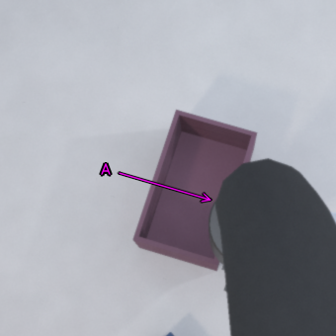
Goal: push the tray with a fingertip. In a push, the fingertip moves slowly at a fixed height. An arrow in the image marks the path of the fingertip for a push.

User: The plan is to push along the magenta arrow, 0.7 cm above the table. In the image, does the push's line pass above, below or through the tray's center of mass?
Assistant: Through it

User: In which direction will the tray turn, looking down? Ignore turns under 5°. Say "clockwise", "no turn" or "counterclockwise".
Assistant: no turn
